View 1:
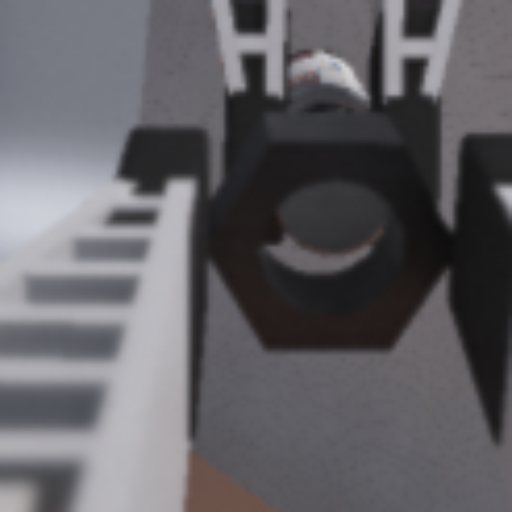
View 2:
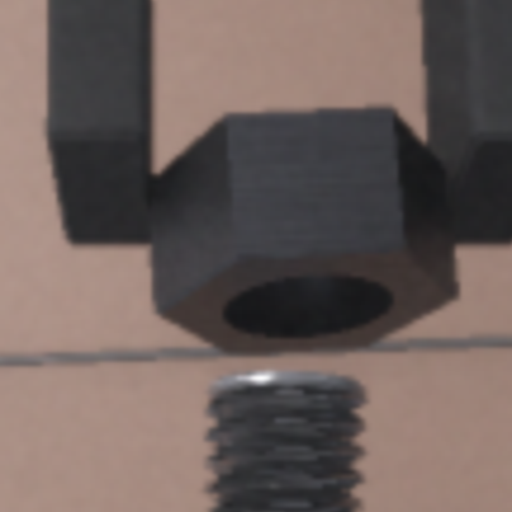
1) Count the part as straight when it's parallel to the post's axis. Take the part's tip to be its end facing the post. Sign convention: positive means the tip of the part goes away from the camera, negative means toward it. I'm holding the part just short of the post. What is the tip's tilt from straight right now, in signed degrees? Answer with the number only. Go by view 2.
-7
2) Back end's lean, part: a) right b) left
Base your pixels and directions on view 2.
b
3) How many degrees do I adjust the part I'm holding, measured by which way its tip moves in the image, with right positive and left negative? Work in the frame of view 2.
-5°
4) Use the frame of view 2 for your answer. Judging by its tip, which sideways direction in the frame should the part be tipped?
Left
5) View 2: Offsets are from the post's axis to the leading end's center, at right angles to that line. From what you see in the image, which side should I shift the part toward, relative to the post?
The left
